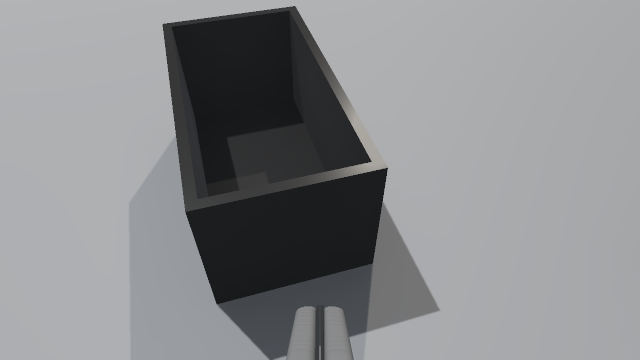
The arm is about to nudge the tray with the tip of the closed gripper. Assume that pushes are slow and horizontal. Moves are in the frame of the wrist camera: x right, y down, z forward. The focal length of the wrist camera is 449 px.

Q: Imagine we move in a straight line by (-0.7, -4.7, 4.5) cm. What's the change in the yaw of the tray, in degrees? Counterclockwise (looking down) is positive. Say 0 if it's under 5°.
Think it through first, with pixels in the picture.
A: The push goes from (320, 314) to (301, 161).
In the picture, it goes mostly up.
The center of mass is at (262, 144). Projected to the push's height, it's at (259, 126).
The push's line passes right of the center of mass.
Pushing up, right of the center of mass, turns it counterclockwise.
Answer: 6
